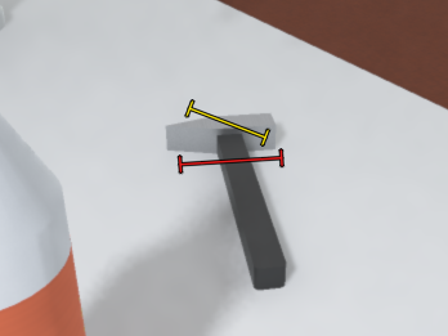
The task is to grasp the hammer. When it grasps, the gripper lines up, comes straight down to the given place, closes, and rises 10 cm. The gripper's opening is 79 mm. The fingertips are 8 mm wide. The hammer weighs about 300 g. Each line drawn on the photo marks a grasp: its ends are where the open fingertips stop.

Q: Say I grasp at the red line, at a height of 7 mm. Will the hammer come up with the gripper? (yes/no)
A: yes
